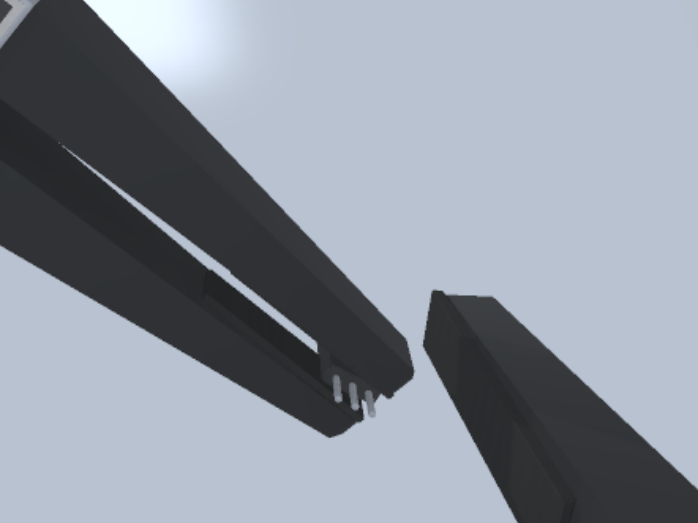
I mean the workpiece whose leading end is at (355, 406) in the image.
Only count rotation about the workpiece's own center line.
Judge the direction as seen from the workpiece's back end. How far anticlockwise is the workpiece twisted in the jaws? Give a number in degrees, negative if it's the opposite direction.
-16

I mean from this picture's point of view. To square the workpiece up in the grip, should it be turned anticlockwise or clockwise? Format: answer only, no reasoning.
Clockwise

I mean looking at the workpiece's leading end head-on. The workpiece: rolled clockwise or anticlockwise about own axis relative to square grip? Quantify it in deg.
Anticlockwise, 16°

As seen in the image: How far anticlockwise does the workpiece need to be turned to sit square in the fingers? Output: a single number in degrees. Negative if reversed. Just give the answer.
-16
